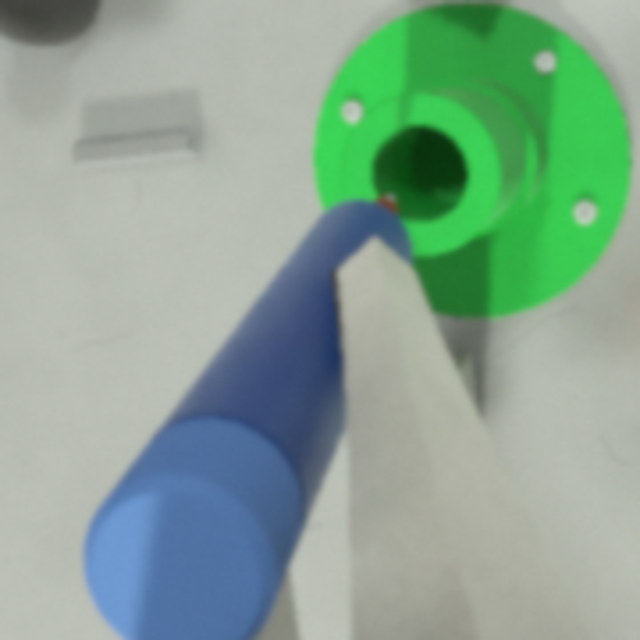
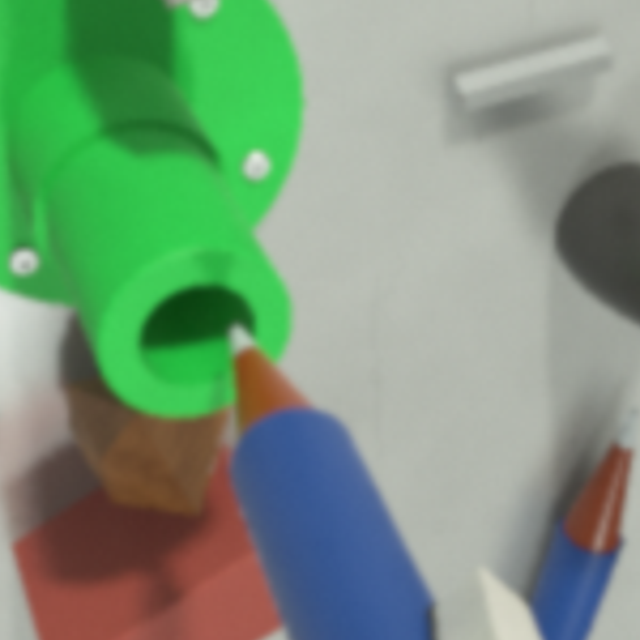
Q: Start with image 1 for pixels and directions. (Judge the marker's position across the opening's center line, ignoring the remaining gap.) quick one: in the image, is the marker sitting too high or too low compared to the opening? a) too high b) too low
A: b
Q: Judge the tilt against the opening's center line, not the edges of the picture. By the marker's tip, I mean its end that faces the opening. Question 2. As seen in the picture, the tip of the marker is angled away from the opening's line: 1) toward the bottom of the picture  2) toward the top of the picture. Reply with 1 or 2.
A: 2
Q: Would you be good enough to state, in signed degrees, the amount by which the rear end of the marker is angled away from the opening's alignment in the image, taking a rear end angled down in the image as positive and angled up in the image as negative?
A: +7°
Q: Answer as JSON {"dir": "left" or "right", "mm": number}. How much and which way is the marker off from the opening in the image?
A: {"dir": "left", "mm": 4.0}
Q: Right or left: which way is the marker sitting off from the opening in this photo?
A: left
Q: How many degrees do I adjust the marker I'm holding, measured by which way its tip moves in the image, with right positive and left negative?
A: 5°
